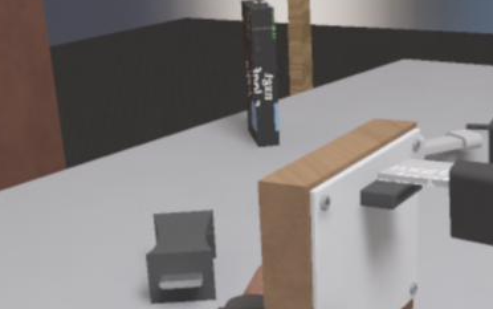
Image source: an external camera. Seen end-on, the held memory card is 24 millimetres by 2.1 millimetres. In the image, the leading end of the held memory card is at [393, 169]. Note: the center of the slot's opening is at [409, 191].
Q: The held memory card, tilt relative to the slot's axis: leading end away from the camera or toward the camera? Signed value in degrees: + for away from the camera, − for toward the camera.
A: 0
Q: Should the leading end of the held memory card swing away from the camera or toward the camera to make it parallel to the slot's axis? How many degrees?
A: 0°
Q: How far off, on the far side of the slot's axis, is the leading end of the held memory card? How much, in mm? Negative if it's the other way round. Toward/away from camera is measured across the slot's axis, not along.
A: -65
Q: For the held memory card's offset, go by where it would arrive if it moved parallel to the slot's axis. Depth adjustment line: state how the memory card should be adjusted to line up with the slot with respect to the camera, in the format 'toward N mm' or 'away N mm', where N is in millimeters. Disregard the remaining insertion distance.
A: away 65 mm
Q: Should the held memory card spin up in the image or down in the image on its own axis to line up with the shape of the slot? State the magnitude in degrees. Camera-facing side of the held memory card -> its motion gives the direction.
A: Down, 5°
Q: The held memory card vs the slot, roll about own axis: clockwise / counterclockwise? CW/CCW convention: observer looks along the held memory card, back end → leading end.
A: Clockwise
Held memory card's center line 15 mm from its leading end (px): [439, 173]
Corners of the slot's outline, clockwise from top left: [395, 197], [421, 179], [421, 185], [395, 204]
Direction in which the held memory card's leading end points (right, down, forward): [-0.83, -0.18, 0.52]
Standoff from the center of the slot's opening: 20 mm
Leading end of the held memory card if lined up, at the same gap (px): [460, 197]
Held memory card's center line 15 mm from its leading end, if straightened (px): [439, 173]
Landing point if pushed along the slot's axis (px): [335, 162]
